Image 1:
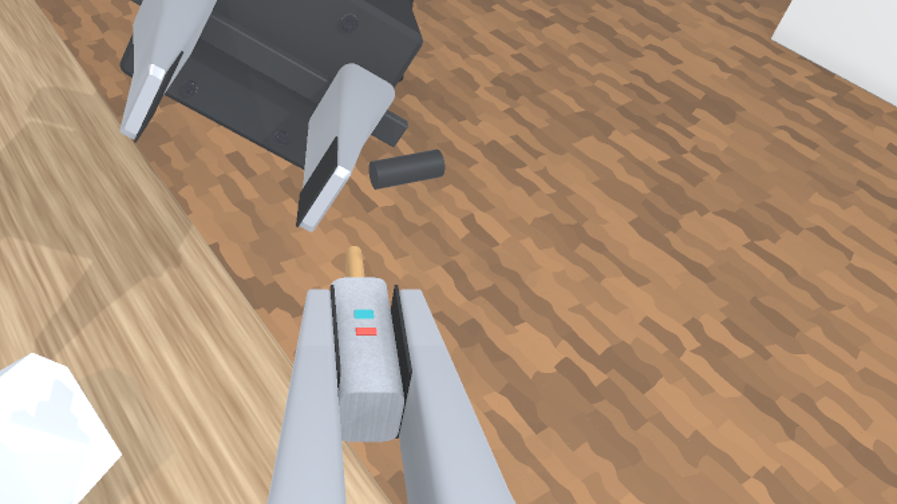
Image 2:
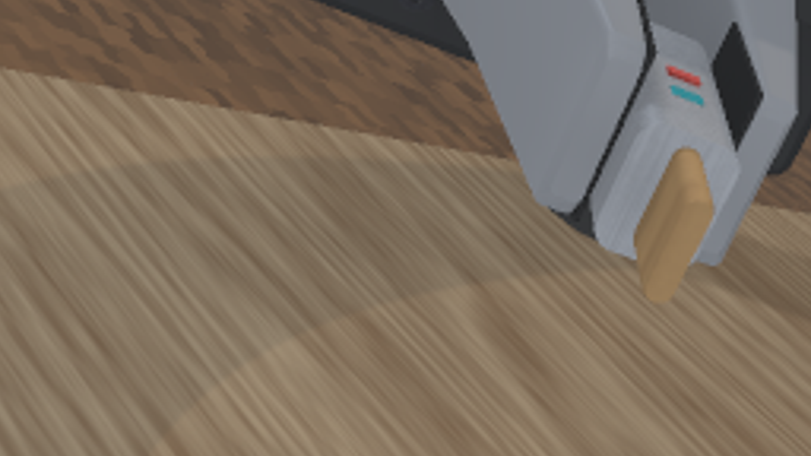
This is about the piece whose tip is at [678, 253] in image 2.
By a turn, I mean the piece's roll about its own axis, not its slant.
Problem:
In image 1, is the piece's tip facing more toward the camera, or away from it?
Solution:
Away
